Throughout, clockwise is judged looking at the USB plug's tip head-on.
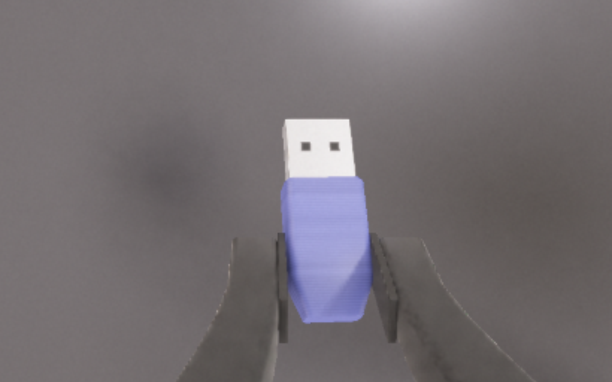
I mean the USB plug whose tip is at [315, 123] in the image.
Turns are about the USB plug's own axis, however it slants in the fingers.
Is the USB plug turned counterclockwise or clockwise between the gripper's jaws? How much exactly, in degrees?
Counterclockwise, 7 degrees

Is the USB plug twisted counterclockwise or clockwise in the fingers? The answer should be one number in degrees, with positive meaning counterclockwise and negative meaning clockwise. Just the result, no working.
7
